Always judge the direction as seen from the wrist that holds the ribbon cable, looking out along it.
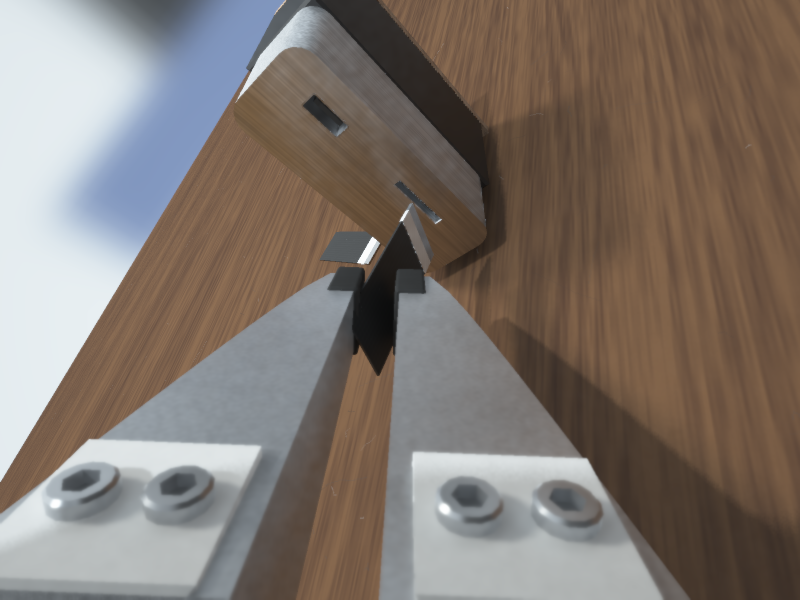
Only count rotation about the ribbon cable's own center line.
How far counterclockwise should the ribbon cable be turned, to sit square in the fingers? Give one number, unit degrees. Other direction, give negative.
-24.0
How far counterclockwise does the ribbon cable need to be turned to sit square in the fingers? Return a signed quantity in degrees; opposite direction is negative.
-24.0
